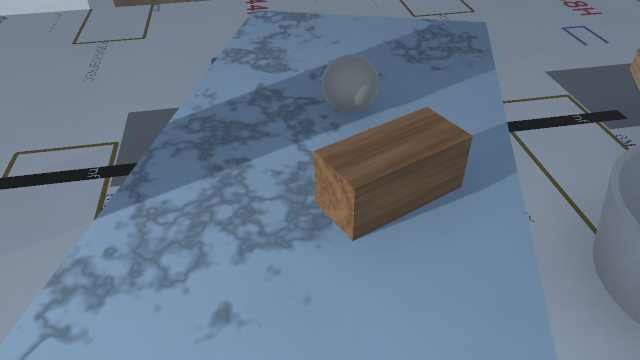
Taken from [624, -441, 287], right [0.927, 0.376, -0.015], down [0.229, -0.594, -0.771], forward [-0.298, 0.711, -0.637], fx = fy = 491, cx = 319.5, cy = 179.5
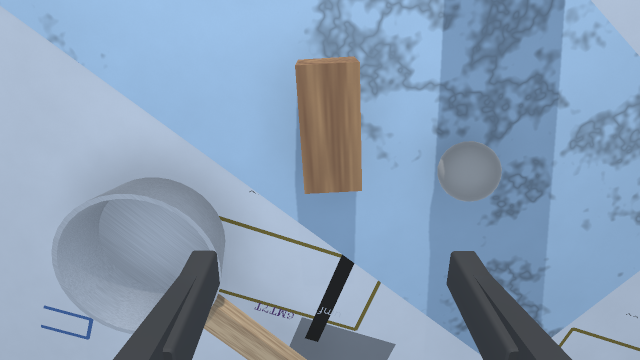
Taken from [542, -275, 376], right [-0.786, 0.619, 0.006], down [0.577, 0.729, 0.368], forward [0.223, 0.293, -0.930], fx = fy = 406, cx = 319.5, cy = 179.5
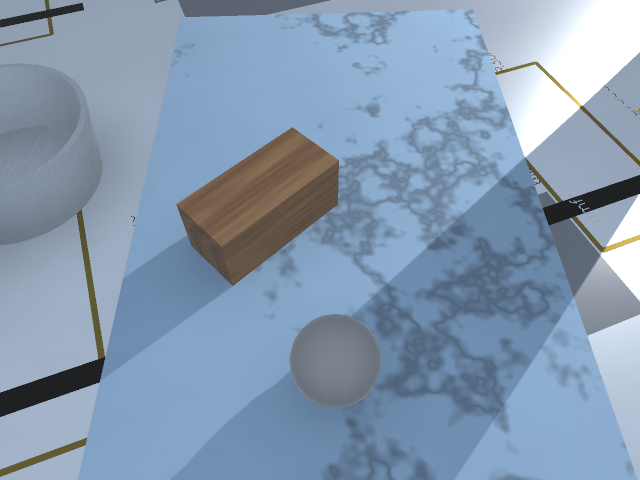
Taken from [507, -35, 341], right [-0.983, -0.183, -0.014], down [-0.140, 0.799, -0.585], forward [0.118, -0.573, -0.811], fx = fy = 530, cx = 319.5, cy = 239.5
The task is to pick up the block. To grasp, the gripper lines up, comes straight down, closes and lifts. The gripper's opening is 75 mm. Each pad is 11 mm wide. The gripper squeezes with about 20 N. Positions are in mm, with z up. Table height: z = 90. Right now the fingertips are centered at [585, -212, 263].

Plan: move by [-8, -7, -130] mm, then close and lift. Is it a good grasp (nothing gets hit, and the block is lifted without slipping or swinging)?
No

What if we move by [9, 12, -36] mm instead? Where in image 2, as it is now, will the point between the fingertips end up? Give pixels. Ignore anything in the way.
[329, 250]

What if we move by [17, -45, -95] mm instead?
[249, 124]
